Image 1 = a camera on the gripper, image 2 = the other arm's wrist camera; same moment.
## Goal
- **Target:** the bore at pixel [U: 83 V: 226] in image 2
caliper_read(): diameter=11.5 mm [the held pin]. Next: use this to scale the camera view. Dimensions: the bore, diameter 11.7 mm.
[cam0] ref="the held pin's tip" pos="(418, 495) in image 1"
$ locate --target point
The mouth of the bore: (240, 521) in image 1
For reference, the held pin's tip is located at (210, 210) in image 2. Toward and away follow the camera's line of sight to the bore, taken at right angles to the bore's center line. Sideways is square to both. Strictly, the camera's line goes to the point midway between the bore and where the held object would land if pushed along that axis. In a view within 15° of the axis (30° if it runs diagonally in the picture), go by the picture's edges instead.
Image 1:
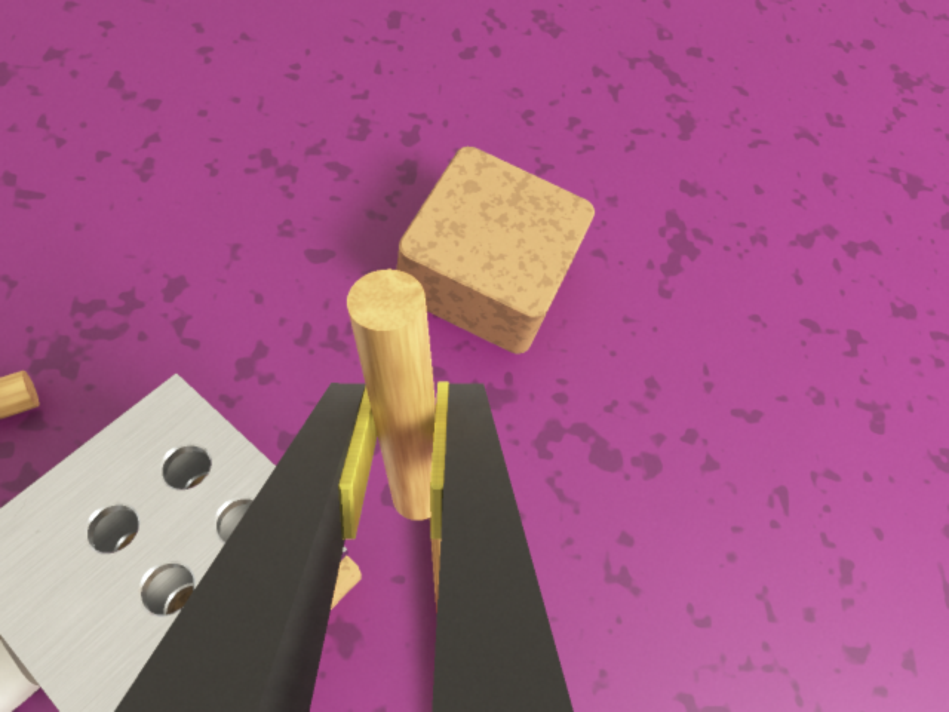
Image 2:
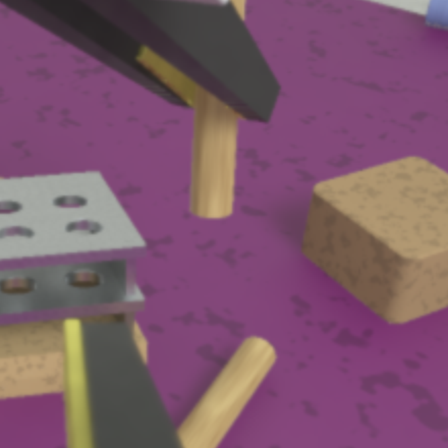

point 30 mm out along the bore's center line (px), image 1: (205, 469)
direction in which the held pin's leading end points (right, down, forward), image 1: [0.01, 0.56, 0.83]
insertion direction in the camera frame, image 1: [-0.02, 0.54, 0.84]
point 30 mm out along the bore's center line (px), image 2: (83, 131)
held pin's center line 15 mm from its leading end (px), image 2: (213, 158)
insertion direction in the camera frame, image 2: [0.02, 0.89, 0.45]
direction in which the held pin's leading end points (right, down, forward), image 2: [0.02, 0.91, 0.42]
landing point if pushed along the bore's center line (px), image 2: (207, 261)
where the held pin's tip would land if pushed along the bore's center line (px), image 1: (421, 520)
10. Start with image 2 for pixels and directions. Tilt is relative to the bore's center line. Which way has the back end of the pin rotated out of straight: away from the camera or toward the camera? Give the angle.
Away from the camera, 2°
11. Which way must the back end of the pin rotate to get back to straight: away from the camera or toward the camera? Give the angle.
Toward the camera, 2°
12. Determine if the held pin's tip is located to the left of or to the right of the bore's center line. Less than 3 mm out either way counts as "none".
right
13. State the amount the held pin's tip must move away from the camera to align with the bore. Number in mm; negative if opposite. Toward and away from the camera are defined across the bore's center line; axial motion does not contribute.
+22.8
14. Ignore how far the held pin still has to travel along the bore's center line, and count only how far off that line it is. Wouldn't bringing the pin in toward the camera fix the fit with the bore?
No
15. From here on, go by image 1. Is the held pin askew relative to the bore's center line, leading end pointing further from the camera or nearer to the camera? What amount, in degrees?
2° nearer
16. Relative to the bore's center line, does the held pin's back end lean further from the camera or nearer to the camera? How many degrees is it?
2° further
